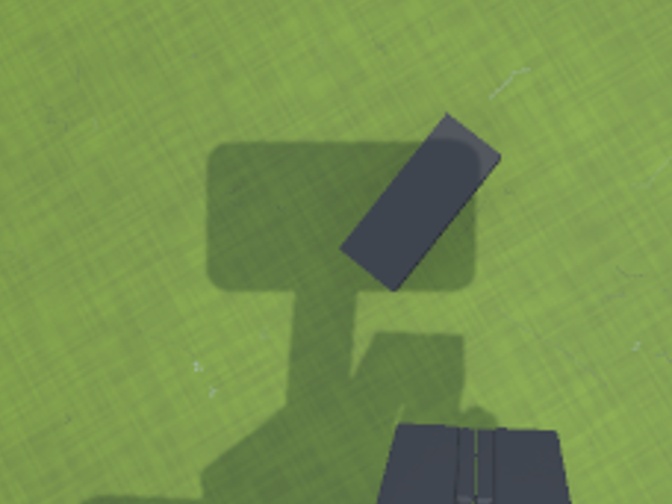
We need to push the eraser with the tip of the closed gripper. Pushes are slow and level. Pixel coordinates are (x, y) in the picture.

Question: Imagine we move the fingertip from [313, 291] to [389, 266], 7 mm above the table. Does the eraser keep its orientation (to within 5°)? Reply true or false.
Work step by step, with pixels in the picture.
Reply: In the picture, it goes mostly right.
The center of mass is at [421, 203].
The push's line passes below the center of mass.
Pushing right, below the center of mass, turns it counterclockwise.
Answer: false
